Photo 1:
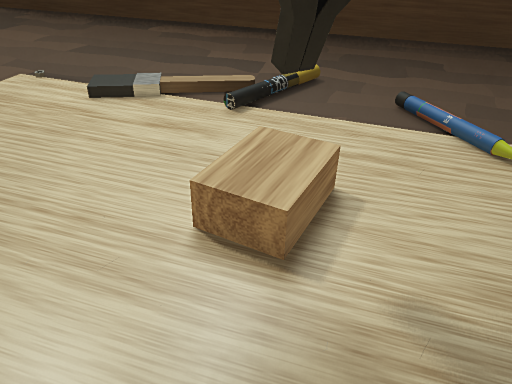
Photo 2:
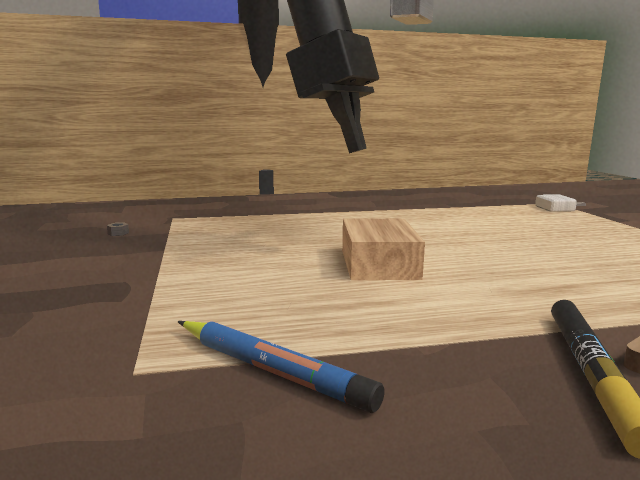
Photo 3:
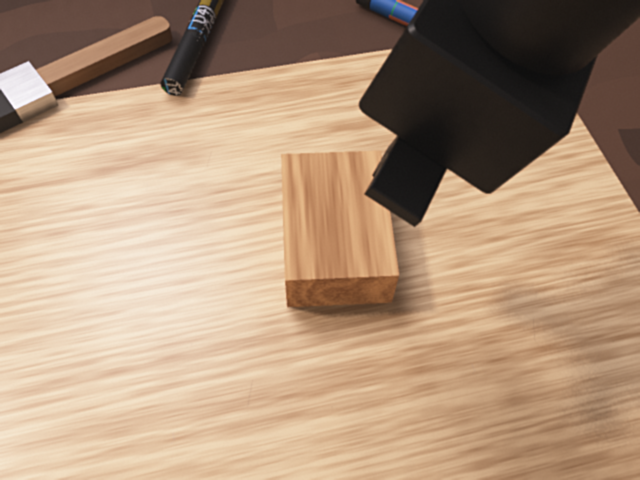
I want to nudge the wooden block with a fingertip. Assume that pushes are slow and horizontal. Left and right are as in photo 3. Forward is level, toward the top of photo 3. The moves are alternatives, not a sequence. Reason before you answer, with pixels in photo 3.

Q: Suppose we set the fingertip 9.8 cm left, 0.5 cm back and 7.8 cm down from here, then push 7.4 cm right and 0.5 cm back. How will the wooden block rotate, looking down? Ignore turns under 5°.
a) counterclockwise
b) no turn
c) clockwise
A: Center of mass: (335, 226)
Path: (195, 262) to (329, 271)
Looking along the push, its line passes 3.2 cm right of the center of mass.
Pushing on the right turns it counterclockwise.
Answer: a

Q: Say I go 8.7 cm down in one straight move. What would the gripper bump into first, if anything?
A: Path of the gripper's tip: (389, 167) to (371, 263)
Height above the table: 9.9 cm to 1.2 cm
After 6.6 cm, a finger hits the wooden block at (377, 261).
Answer: The wooden block

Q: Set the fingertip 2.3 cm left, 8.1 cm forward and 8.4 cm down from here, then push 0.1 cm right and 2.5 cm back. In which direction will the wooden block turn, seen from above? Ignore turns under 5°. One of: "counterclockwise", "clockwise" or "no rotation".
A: Center of mass: (335, 226)
Path: (330, 150) to (331, 181)
Looking along the push, its line passes 0.1 cm right of the center of mass.
That leaves almost no lever to turn it.
Answer: no rotation

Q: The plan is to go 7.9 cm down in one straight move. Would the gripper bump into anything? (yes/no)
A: Path of the gripper's tip: (389, 167) to (372, 256)
Height above the table: 9.9 cm to 2.0 cm
After 6.6 cm, a finger hits the wooden block at (377, 261).
Answer: yes

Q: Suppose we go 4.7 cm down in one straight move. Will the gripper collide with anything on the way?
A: Path of the gripper's tip: (389, 167) to (378, 225)
Height above the table: 9.9 cm to 5.2 cm
Nothing is in the way.
Answer: No
